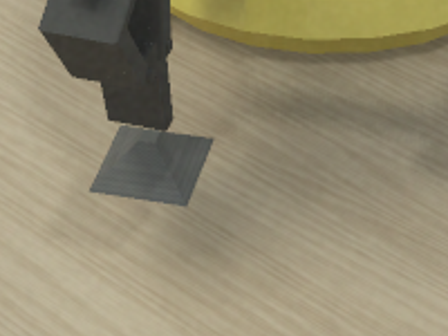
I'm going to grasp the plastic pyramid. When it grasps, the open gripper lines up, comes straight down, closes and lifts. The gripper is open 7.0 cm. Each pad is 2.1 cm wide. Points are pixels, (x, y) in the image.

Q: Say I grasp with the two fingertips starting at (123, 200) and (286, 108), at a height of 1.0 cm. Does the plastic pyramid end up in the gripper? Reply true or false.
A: false
